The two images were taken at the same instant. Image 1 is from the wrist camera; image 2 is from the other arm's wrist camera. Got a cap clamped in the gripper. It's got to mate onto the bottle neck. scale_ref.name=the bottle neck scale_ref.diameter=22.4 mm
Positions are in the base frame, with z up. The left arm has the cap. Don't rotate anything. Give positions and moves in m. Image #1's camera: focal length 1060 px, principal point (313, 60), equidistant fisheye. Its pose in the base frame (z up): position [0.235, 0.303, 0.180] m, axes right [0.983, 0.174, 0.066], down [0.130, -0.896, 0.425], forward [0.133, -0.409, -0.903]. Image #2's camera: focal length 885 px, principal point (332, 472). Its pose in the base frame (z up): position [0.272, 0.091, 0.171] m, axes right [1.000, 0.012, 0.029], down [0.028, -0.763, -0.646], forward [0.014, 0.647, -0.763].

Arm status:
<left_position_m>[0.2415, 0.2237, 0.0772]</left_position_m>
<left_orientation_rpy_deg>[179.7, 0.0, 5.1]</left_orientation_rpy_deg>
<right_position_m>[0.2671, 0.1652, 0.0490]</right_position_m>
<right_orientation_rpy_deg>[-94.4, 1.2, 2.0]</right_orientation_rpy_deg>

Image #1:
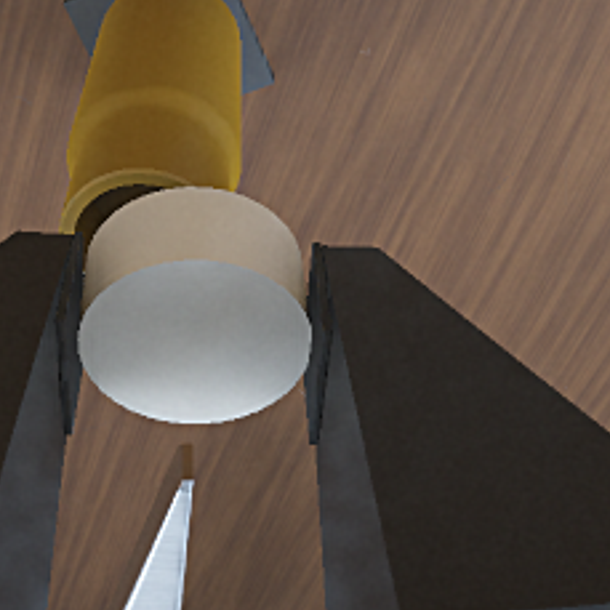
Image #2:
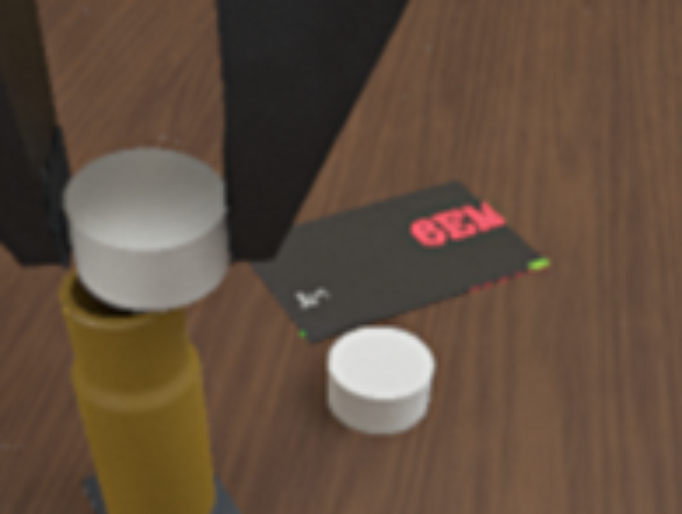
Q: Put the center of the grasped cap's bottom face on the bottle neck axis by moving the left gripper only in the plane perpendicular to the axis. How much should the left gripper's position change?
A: [-0.0067, -0.0009, 0.0000]

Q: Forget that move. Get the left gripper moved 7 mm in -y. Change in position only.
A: [0.0000, -0.0070, 0.0000]
